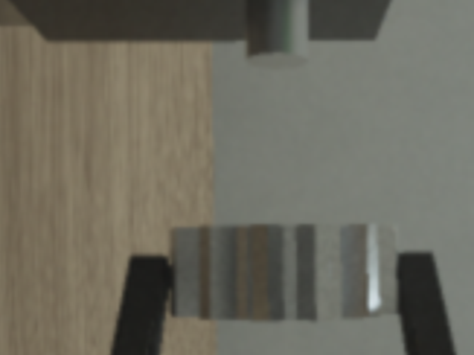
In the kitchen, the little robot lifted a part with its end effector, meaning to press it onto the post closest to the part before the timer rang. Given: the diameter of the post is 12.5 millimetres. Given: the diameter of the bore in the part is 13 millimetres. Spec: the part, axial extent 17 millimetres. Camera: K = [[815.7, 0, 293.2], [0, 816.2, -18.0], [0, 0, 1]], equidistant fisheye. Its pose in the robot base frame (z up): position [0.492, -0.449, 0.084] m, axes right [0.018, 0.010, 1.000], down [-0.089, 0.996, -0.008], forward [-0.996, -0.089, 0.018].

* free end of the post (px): (277, 61)
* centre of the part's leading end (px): (283, 230)
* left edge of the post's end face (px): (245, 61)
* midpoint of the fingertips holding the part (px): (281, 267)
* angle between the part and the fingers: 46°
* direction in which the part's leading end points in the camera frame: [-0.01, -0.94, 0.35]
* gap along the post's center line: 33.1 mm
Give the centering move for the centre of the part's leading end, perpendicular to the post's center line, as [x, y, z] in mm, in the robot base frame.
[3.6, -1.0, -0.8]
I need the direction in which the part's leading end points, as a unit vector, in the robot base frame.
[-0.26, -0.96, 0.00]
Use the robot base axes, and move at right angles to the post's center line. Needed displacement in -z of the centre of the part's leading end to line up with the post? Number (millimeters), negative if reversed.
0.8
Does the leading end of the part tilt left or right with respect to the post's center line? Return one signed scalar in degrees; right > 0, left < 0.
0
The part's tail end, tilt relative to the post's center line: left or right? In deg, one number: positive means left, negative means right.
0
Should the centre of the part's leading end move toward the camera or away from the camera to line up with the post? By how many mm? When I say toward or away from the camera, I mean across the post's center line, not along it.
Unclear from this view: somewhere between 10.0 mm toward and 0.0 mm. I'd look again from closer, or from another side.
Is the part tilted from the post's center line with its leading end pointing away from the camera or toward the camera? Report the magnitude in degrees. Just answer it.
0°
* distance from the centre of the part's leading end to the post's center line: 3.8 mm
